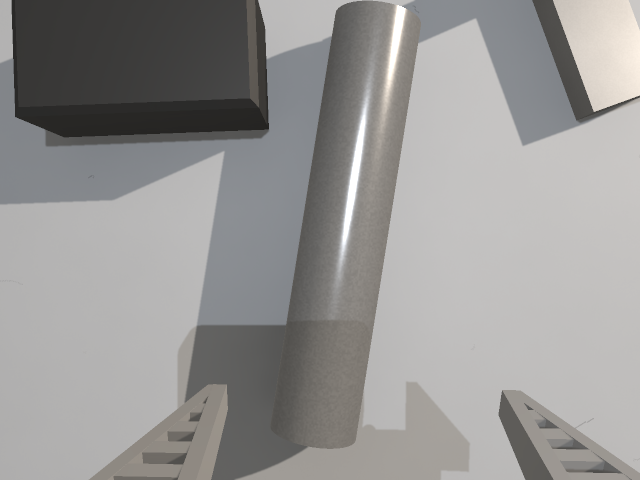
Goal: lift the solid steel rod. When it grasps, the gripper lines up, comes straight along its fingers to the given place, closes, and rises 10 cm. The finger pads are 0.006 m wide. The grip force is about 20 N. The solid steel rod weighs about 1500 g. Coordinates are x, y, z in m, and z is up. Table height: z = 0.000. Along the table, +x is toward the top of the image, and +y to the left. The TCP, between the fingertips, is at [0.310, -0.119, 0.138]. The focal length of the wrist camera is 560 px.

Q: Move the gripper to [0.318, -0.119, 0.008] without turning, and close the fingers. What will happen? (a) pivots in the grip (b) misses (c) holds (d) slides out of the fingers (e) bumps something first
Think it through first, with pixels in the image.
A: Open fingertips: [274, 301] and [407, 304]
Their height above the table: 0.008 m
Way in: clear.
The fingers overlap it by 0.032 m from their tips.
Width at the pads: 0.038 m
Once gripped, the pads press on it about 5° from head-on.
Weight: about 1500 g
Center of mass: [345, 225]
That's more twist than the pads can resist.
Answer: a

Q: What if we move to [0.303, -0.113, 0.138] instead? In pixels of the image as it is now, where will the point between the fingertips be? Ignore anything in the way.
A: [335, 432]

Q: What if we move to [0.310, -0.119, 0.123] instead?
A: [359, 382]

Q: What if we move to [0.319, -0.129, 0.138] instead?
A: [406, 359]

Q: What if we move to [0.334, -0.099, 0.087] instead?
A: [284, 278]

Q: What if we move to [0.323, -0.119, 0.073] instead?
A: [348, 308]
